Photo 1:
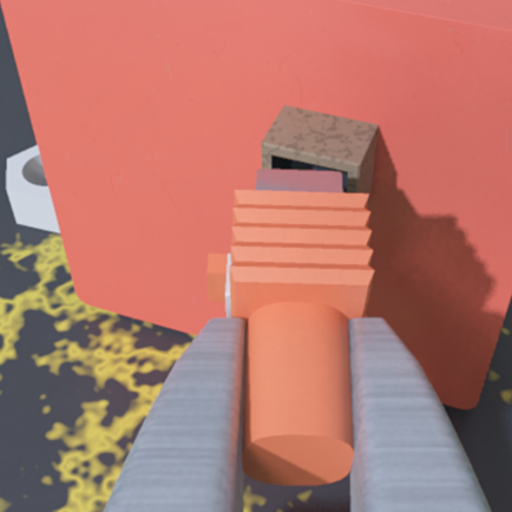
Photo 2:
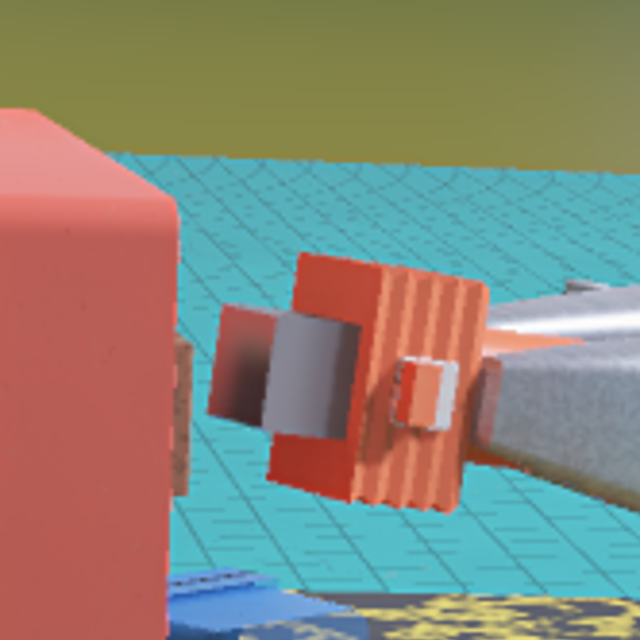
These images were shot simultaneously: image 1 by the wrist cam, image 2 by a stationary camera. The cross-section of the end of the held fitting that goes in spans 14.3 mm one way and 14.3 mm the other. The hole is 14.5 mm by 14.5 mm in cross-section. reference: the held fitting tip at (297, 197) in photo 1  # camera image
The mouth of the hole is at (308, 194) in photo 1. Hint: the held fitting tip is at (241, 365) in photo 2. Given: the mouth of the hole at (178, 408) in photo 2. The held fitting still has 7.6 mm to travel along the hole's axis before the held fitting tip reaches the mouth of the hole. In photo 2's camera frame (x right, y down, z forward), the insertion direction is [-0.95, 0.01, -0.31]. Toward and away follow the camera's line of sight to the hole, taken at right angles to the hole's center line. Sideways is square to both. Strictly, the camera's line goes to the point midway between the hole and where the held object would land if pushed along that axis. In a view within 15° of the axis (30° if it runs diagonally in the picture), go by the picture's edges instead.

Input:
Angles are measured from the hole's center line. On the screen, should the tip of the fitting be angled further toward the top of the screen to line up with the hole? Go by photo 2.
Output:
No

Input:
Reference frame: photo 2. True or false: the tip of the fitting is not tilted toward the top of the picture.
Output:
False

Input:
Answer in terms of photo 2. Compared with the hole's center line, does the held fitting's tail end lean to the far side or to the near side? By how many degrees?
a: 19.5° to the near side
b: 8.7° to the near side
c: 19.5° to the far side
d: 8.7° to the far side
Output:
c

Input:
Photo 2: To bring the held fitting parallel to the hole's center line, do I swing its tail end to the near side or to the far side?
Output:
near side

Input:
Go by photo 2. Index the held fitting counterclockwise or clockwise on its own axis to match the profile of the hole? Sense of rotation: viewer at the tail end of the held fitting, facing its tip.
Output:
counterclockwise

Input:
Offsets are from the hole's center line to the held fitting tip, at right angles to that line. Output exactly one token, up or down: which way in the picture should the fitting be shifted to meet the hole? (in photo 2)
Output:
down

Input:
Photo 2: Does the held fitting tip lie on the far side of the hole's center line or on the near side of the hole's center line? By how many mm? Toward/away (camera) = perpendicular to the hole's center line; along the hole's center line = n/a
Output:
near side, 0.5 mm

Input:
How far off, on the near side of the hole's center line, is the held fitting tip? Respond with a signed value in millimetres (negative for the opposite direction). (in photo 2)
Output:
0.5
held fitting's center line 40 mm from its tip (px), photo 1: (297, 401)
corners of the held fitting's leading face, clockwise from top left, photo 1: (258, 168), (339, 171), (332, 223), (258, 221)
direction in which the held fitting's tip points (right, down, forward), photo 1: [0.00, -0.81, 0.59]
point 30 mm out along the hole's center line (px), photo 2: (418, 412)
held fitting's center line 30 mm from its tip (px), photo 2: (445, 391)
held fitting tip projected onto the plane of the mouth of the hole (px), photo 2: (179, 364)
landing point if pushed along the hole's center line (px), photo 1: (310, 171)
